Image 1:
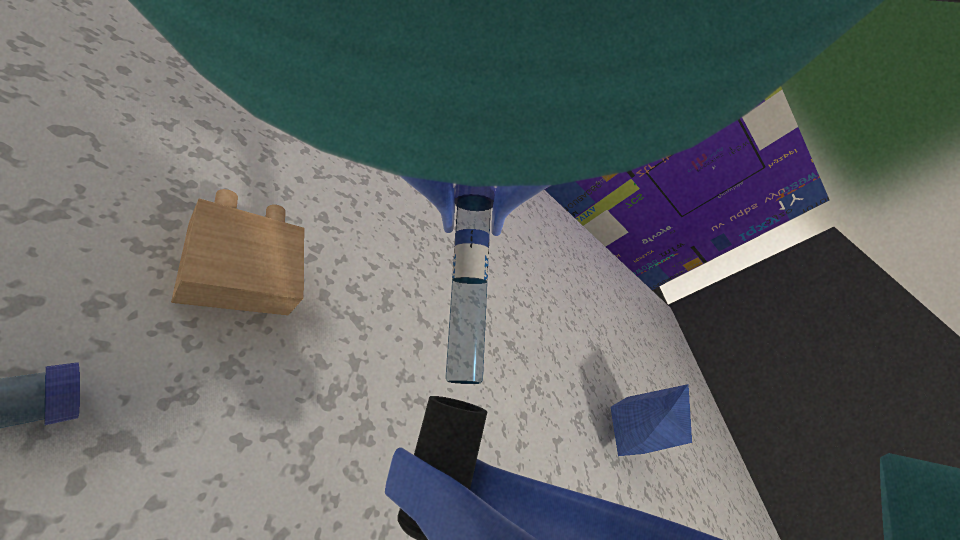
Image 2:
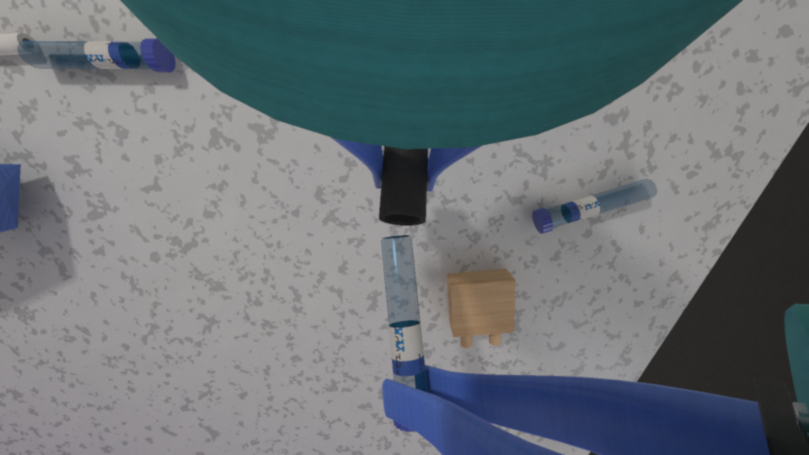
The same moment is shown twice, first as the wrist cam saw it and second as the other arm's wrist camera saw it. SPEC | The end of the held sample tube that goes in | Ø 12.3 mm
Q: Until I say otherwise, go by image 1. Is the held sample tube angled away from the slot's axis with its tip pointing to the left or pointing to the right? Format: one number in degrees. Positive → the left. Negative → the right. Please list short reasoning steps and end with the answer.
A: Tip at [464, 382]
50 mm back along its center line: [472, 236]
If it were straight, that would be at [498, 240]
The difference has a component of 26.7 px to the left
At about 2.78 px/mm, that's 26.7 / 2.78 = 9.6 mm
Its back end leans asin(9.6 / 50) = 11° that way, so its tip points to the right
Final answer: -11

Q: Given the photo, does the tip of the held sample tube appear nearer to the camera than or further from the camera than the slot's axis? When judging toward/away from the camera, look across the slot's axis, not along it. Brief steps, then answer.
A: Image 1: tip at [464, 382], slot at [458, 404]
Image 2: tip at [396, 237], slot at [402, 219]
Let g be the gap along the axis, d the offset away from image 1's camera, and s the offset to the right in image 1
s ≈ 0.1 mm
In image 1 it looks 6.9 mm out along the axis: 0.99 g + 0.14 d = 6.9
In image 2 it looks -2.1 mm across the axis (right is positive): -0.67 d - 0.74 s = -2.1
Solving: g = 6.5 mm, d = 3.0 mm
Final answer: Further

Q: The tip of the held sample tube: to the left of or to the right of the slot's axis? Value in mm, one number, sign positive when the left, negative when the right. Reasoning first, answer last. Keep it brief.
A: Tip at [464, 382], slot at [458, 404]
Gap along the axis ≈ 6.6 mm
Pushed straight in, it lands at [458, 402]
Its miss has a component of 0.3 px to the right
Scale that way ≈ 3.15 px/mm
Offset = 0.3 / 3.15 = 0.1 mm
Final answer: -0.1
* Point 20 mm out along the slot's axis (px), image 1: [473, 340]
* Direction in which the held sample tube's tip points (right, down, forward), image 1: [-0.05, 0.97, -0.22]
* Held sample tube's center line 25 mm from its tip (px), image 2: [402, 300]
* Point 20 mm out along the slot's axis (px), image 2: [399, 270]
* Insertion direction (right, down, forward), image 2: [0.05, -0.97, 0.24]
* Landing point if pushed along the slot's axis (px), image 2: [397, 221]

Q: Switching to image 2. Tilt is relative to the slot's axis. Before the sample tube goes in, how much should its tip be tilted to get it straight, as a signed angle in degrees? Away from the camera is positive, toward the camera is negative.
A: +7°

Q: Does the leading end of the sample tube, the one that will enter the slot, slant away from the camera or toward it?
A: toward

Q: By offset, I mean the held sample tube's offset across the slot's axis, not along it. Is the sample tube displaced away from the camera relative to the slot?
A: Yes

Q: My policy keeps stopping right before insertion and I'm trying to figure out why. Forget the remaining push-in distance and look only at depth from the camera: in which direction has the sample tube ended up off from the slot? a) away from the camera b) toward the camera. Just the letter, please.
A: a

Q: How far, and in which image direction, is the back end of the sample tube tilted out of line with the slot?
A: 9° to the right

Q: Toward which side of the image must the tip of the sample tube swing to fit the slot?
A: Right
